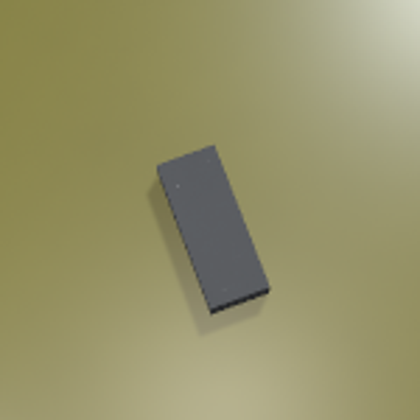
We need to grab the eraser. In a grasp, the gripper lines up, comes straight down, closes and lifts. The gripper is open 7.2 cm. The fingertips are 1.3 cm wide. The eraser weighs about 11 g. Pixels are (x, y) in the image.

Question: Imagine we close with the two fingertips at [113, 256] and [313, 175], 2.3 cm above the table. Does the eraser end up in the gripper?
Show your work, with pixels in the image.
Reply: Way in: clear.
Between the pads: nothing. They close 1.1 cm short of it.
Answer: No
